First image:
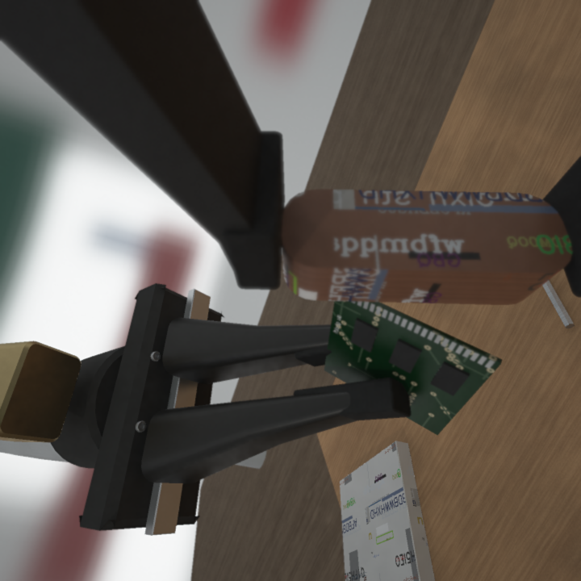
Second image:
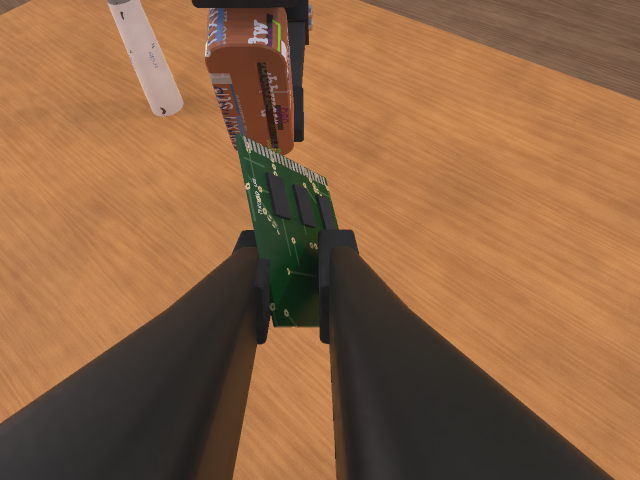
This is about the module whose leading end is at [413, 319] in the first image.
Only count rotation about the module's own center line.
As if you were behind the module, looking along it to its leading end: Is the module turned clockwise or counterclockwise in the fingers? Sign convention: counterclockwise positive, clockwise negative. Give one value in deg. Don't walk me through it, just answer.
31

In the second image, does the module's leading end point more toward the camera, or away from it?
Away

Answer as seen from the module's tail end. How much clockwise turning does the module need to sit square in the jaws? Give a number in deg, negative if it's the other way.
31

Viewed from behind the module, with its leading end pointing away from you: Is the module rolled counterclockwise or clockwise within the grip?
Counterclockwise

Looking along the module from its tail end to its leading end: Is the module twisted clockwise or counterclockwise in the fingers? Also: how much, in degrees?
Counterclockwise, 31°
